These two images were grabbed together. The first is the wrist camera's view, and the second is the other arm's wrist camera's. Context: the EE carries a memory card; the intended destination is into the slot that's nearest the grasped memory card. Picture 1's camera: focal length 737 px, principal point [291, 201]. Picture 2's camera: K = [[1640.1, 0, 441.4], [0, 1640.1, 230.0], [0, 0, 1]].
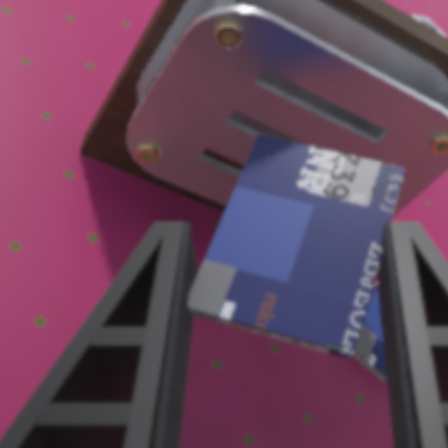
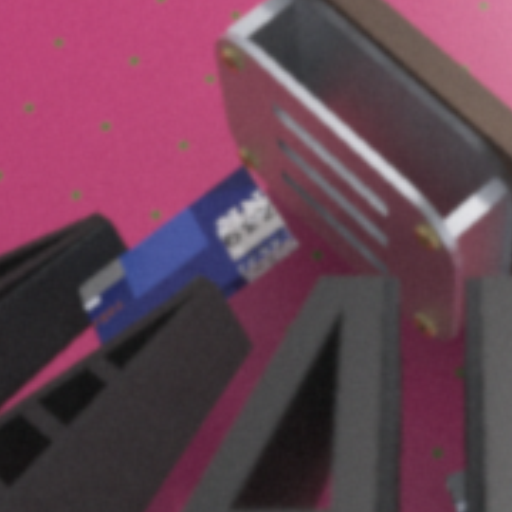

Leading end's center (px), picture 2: [269, 203]
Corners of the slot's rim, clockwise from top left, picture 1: [265, 68], [389, 131], [377, 144], [254, 83]
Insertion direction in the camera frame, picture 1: [0.01, -0.74, 0.67]
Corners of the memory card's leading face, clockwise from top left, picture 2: [243, 163], [250, 172], [298, 246], [290, 236]
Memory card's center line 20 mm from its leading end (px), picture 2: [162, 284]
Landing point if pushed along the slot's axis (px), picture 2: [329, 155]
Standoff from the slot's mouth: 12.0 mm
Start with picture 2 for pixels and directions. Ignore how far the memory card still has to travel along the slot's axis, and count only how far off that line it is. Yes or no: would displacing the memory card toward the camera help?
No
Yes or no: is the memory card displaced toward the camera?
Yes
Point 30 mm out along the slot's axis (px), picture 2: [176, 280]
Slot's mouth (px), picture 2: [328, 158]
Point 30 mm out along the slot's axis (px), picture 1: [328, 245]
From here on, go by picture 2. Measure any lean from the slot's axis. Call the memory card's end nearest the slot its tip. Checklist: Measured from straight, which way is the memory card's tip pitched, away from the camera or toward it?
The tip is pitched 18.9° toward the camera.
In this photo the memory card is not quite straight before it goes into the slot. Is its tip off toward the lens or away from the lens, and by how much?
Toward the lens, 18.9°
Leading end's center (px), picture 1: [330, 153]
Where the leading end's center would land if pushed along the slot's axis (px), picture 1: [328, 104]
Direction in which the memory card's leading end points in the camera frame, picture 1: [0.30, -0.80, 0.53]
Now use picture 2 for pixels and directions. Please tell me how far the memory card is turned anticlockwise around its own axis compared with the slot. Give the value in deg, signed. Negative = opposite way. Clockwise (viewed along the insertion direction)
32.2
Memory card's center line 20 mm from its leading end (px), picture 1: [293, 259]
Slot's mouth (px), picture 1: [324, 108]
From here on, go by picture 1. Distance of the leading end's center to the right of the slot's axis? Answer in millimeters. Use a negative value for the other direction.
0.7
